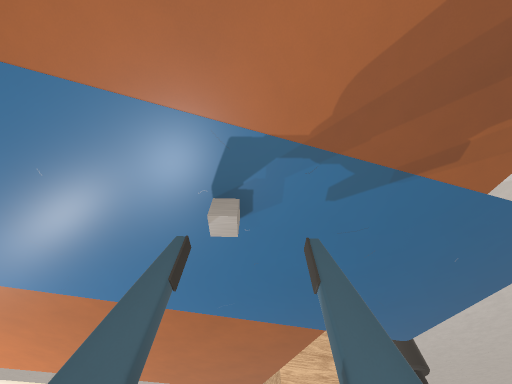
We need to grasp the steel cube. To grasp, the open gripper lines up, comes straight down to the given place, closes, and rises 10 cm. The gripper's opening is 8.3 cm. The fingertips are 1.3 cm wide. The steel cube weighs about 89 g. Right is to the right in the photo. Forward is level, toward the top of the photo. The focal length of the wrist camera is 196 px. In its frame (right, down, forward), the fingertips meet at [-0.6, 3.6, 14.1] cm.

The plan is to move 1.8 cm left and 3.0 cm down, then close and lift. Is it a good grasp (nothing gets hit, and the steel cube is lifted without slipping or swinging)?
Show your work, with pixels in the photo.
Open fingertips: [179, 214] and [276, 215]
Their height above the table: 0.9 cm
Way in: clear.
The fingers overlap it by 1.4 cm from their tips.
Width at the pads: 2.1 cm
Once gripped, the pads press on it head-on.
Weight: about 89 g
Center of mass: [225, 217], 0.0 cm horizontally from the middle of where it's gripped
The pads can hold that.
Answer: Yes

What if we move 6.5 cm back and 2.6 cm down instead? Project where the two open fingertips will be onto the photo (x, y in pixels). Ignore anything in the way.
[209, 265] and [291, 267]

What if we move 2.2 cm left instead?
[159, 241] and [273, 243]

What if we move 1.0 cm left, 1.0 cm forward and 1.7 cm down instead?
[180, 215] and [288, 217]
